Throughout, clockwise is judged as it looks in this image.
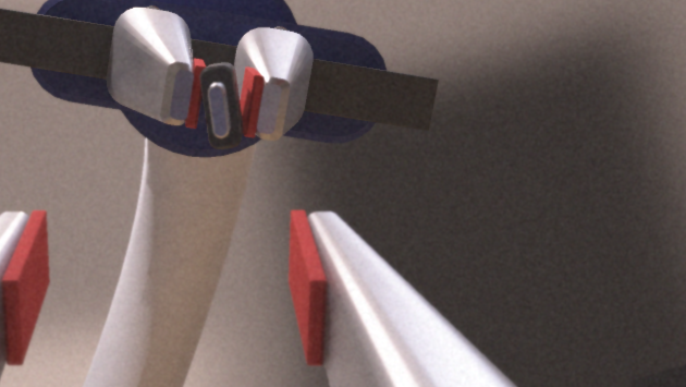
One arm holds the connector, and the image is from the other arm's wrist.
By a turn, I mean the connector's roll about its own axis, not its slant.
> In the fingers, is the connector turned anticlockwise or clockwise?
anticlockwise
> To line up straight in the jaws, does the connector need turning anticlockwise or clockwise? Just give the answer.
clockwise
